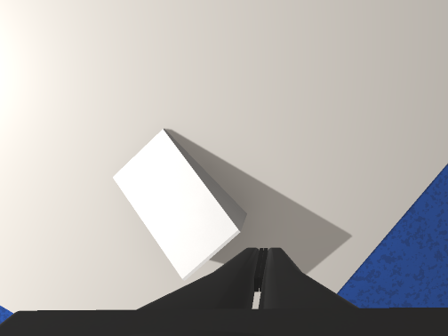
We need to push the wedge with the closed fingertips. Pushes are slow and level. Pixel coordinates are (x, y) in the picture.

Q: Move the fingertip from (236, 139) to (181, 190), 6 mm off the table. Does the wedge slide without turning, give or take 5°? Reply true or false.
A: false
